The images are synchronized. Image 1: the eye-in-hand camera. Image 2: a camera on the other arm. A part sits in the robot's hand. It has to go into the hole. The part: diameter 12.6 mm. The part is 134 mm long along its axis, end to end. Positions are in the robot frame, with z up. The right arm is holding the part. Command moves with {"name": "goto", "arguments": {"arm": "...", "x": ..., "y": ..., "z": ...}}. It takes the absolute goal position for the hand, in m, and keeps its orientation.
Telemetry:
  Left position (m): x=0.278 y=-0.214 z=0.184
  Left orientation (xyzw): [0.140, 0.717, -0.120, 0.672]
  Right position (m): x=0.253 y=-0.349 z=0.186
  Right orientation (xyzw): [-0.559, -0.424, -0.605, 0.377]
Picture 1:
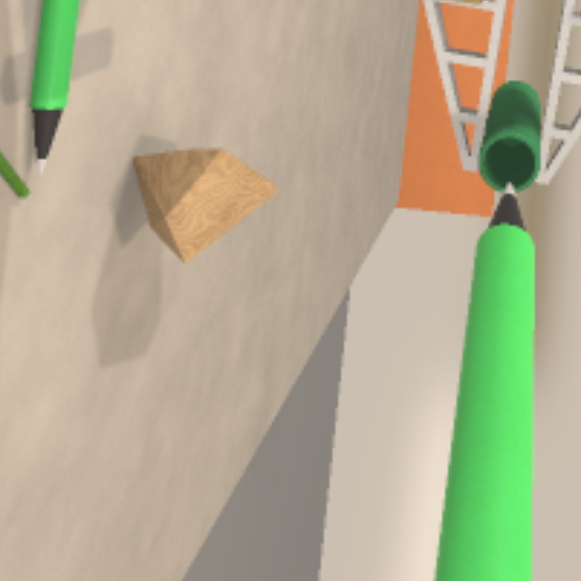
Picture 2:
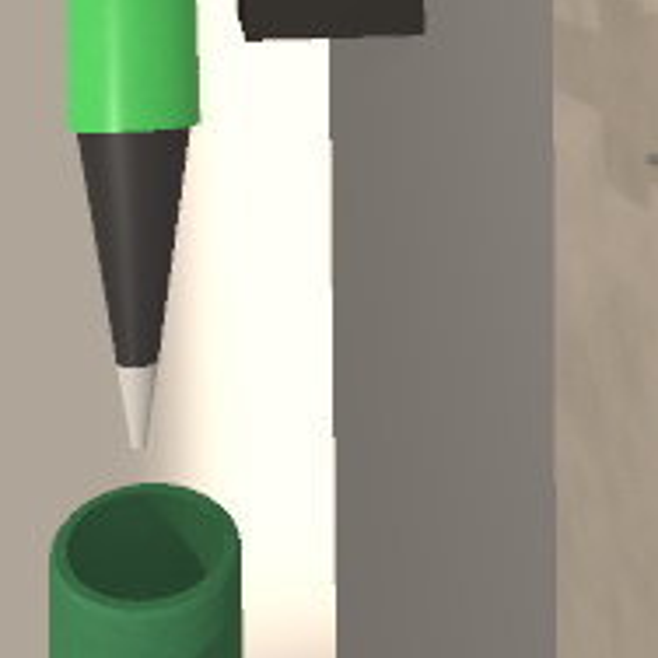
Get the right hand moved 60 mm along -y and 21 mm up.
{"name": "goto", "arguments": {"arm": "right", "x": 0.253, "y": -0.409, "z": 0.207}}
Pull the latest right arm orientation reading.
[-0.559, -0.424, -0.605, 0.377]
